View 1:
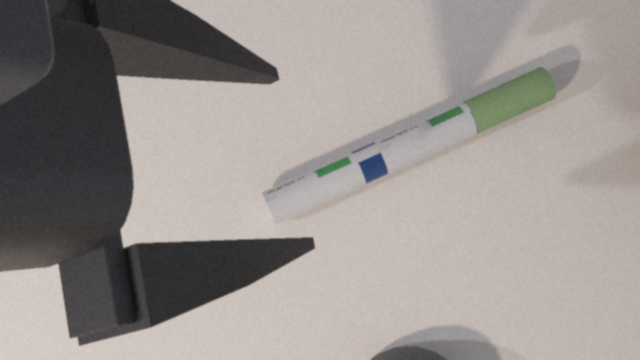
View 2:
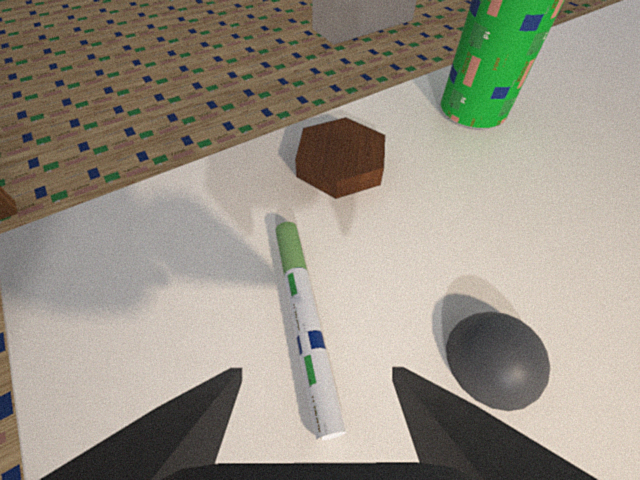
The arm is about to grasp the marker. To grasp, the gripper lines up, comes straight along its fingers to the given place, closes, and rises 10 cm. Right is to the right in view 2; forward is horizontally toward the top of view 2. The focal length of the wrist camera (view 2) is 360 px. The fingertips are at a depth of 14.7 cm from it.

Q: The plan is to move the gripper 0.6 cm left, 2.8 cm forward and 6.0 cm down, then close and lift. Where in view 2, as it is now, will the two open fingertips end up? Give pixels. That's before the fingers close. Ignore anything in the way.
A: (254, 354) and (358, 354)

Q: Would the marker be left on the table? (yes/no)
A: no
